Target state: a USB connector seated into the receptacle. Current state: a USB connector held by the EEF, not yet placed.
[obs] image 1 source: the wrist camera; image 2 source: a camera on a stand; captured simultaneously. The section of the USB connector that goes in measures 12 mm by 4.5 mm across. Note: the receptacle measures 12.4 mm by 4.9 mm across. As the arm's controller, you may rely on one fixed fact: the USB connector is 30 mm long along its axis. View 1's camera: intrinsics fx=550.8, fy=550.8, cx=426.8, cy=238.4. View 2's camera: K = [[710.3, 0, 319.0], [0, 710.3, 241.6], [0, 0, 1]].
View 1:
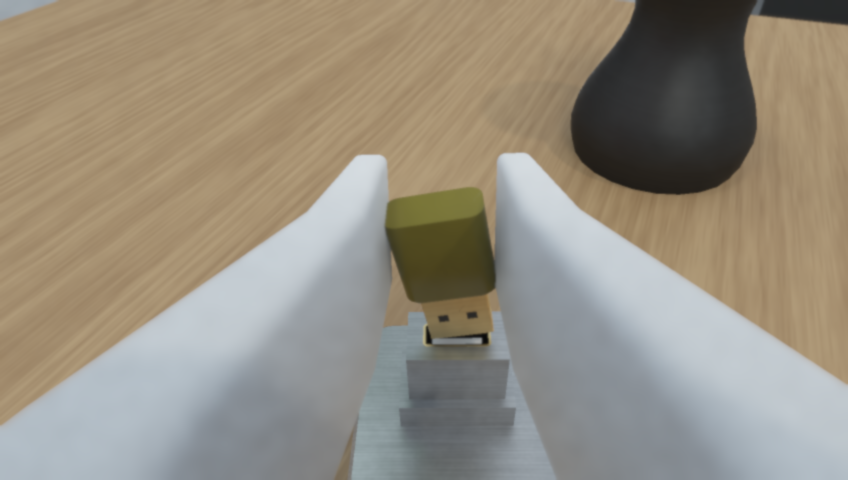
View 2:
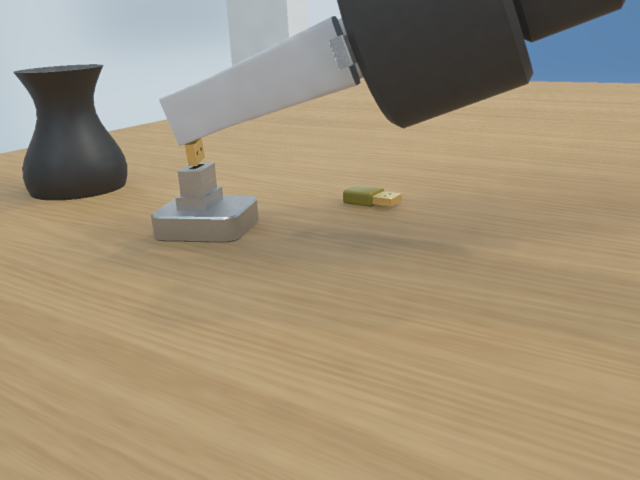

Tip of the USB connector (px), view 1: (462, 327)
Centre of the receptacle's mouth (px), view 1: (456, 334)
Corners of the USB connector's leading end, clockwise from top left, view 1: (432, 321), (492, 314), (494, 332), (431, 339)
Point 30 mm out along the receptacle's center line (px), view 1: (458, 214)
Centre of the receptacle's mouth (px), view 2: (196, 166)
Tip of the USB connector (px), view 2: (196, 161)
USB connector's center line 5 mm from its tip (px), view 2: (195, 152)
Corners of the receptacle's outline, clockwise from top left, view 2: (187, 169), (196, 164), (205, 164), (196, 169)
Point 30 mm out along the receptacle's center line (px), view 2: (189, 106)
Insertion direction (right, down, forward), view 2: [0.05, 0.95, 0.32]
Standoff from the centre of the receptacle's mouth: 2.4 mm
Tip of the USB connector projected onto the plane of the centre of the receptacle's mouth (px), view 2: (197, 166)
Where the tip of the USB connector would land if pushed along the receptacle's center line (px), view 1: (462, 335)
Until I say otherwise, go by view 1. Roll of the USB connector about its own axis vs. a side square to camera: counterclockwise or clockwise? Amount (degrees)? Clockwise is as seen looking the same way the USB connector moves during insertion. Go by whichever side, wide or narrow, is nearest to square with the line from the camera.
Clockwise, 9.0 degrees
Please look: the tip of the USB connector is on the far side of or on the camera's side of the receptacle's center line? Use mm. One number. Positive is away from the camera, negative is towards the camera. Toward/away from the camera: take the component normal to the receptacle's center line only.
-0.1
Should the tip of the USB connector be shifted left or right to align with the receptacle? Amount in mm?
Left, 1.0 mm
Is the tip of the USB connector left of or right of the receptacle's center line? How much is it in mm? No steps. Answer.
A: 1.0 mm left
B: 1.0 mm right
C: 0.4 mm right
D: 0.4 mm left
B
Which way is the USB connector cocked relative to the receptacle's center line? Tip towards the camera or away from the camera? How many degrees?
Away, 0.8 degrees
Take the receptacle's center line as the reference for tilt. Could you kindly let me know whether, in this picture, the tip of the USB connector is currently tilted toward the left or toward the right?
The tip is tilted toward the right.
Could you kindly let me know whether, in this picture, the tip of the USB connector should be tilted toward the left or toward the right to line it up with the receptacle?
The tip should be tilted toward the left.
